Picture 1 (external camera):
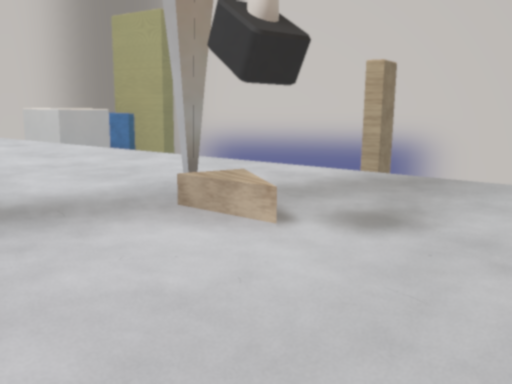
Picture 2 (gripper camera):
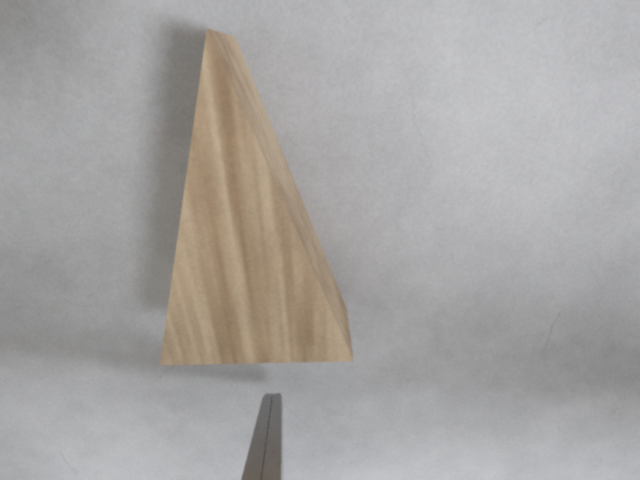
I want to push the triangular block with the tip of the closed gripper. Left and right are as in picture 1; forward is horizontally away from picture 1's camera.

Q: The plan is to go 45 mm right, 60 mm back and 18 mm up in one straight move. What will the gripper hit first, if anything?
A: The triangular block
